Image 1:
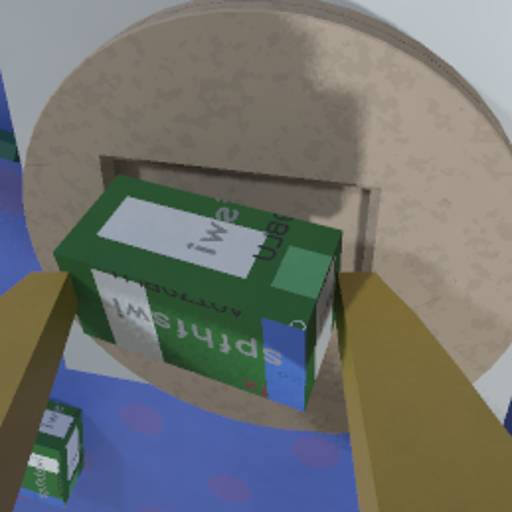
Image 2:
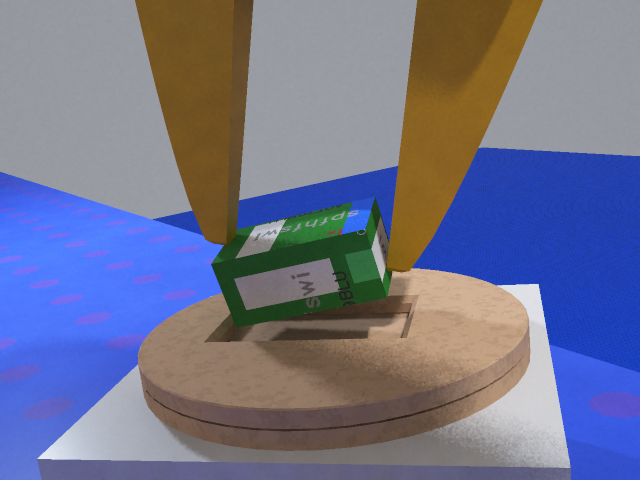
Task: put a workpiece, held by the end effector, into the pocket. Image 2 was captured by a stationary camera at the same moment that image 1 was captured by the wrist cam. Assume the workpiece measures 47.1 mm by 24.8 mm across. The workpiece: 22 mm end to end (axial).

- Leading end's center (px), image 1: [228, 244]
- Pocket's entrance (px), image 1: [235, 241]
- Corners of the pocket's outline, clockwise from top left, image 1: [108, 163], [370, 194], [357, 316], [125, 280]
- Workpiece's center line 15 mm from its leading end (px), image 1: [196, 302]
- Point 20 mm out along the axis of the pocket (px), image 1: [210, 308]
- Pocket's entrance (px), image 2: [315, 317]
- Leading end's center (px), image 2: [317, 293]
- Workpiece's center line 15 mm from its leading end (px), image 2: [301, 250]
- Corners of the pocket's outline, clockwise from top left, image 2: [245, 302], [412, 296], [400, 335], [212, 339]
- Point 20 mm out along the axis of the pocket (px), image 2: [308, 253]
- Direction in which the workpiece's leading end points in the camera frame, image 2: [0.31, 0.88, 0.35]
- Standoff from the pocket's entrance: 0.0062 m
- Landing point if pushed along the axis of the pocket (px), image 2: [319, 312]
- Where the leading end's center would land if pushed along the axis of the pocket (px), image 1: [235, 225]
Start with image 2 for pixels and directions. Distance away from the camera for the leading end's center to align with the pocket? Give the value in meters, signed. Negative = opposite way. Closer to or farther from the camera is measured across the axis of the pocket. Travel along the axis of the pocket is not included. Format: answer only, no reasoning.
-0.0042
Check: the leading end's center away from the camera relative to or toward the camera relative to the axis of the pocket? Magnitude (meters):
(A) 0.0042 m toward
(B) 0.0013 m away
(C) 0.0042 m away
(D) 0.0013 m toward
C
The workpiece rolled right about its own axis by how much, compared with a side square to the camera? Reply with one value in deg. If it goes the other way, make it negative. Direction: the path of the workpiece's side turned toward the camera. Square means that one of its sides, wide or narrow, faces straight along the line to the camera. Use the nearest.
-19
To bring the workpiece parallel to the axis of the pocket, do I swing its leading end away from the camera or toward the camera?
Toward
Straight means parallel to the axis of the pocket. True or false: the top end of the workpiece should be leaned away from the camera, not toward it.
True
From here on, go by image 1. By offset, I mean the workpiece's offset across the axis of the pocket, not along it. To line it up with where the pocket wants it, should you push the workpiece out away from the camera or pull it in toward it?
Push out
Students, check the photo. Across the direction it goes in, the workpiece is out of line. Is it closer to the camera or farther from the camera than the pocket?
Closer
